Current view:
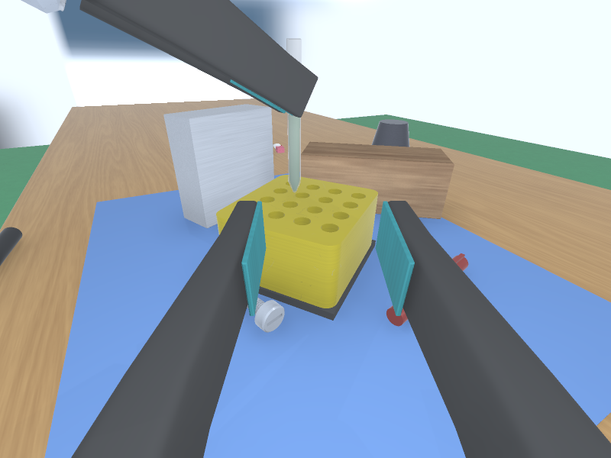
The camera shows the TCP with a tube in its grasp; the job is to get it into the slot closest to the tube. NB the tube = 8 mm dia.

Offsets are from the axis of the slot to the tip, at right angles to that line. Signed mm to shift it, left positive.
-5.1 mm

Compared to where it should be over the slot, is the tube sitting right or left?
left
